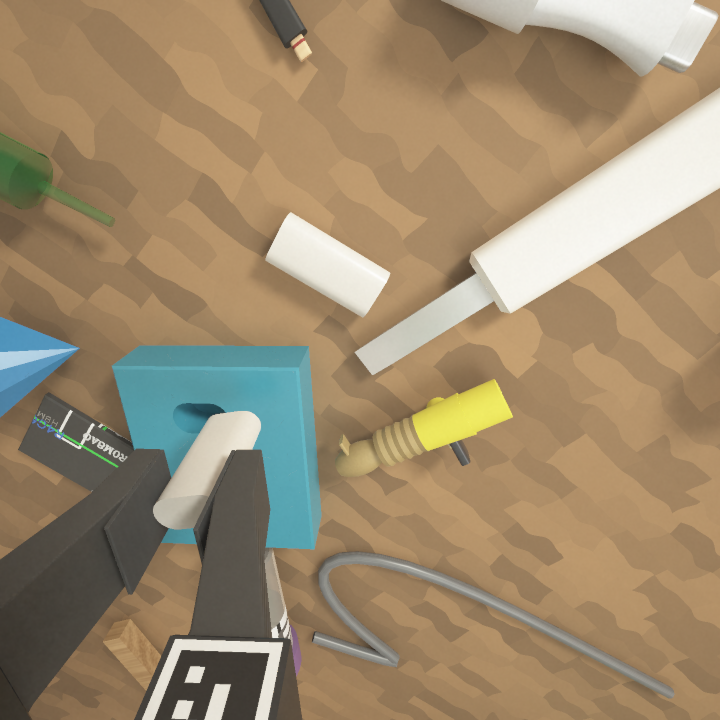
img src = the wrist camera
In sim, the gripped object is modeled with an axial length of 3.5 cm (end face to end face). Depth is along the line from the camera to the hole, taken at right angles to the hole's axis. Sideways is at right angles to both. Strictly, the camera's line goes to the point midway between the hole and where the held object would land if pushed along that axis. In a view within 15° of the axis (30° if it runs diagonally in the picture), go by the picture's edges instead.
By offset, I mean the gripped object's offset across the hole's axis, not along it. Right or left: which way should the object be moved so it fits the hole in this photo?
left

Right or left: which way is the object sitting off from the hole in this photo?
right

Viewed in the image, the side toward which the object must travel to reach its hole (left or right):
Left

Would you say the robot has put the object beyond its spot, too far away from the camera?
No

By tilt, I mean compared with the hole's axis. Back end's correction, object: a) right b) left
b

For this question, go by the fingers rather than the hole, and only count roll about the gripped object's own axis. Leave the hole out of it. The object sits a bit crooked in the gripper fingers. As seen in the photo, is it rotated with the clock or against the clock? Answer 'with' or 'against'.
against

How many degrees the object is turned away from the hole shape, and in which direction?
9° counterclockwise

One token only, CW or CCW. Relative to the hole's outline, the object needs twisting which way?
CW
